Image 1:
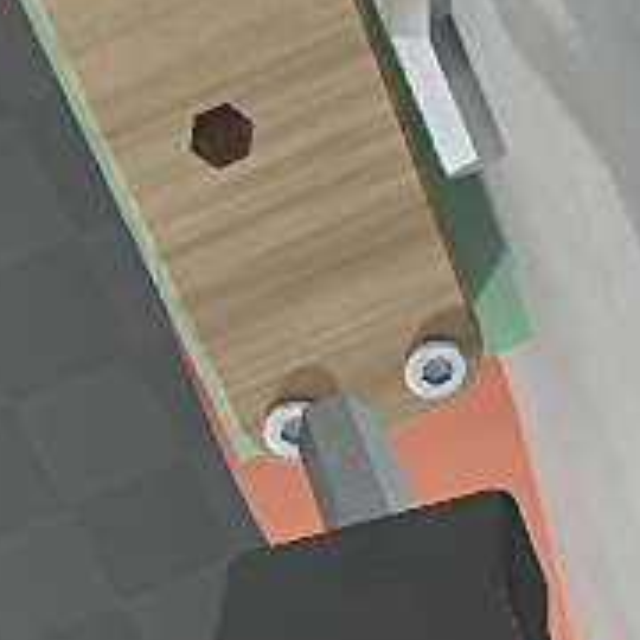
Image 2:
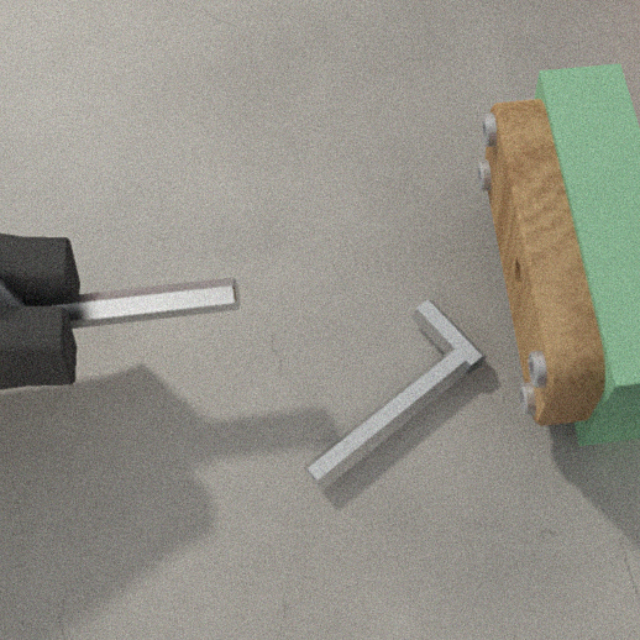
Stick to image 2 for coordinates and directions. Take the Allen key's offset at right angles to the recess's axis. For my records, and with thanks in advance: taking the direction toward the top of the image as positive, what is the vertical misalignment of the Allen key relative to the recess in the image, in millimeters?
+2.2 mm
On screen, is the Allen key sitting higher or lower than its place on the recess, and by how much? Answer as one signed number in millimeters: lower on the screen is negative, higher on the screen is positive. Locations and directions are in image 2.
+2.2 mm
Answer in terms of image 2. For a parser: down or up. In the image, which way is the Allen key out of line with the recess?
up
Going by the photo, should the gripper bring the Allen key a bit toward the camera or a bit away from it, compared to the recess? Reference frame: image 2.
A bit toward the camera, 1.3 mm.
